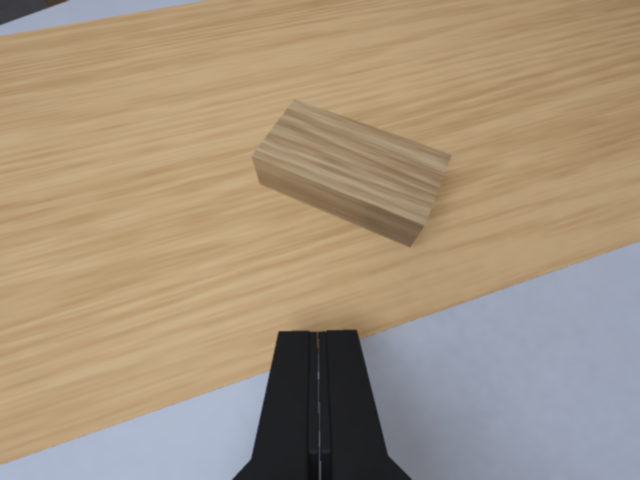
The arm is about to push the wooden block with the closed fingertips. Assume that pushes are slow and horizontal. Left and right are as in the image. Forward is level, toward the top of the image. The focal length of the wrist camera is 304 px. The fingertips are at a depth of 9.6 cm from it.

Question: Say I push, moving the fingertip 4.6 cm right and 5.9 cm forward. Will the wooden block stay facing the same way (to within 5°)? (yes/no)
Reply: no

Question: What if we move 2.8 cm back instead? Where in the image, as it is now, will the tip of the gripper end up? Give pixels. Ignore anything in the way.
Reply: [317, 459]
